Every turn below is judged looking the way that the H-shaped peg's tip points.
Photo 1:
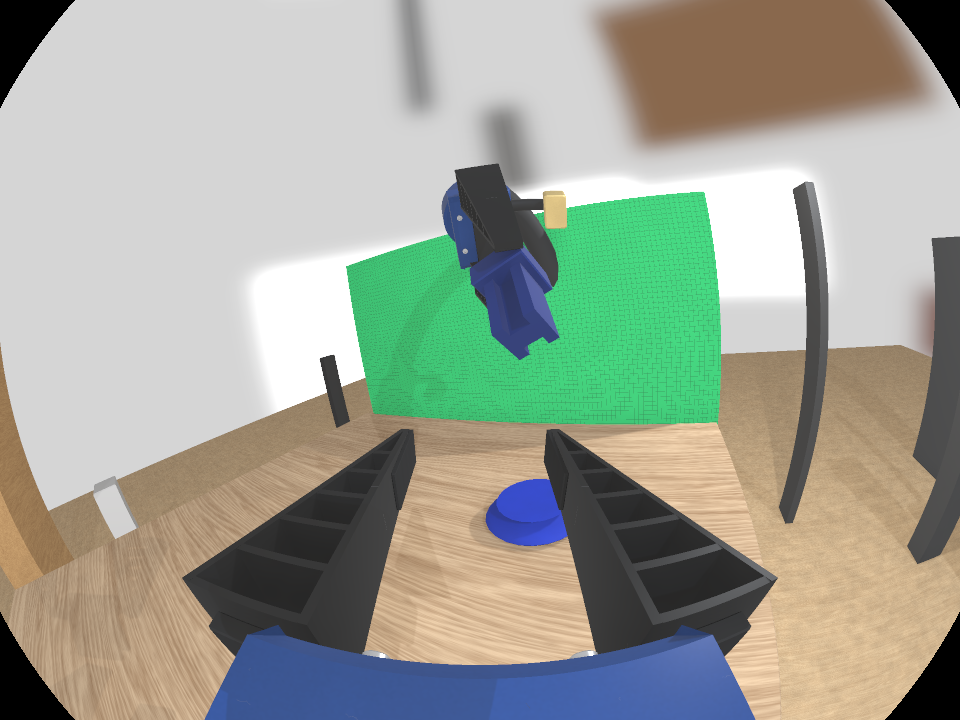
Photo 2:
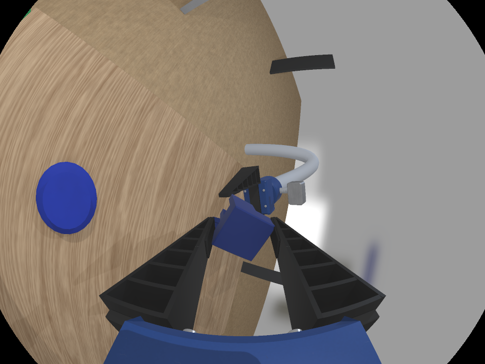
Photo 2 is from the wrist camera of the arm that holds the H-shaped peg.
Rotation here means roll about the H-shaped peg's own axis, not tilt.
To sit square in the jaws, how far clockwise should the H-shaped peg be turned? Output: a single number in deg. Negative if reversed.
-31

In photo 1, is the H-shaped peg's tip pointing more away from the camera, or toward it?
toward

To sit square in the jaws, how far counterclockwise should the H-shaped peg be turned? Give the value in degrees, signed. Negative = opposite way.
+31
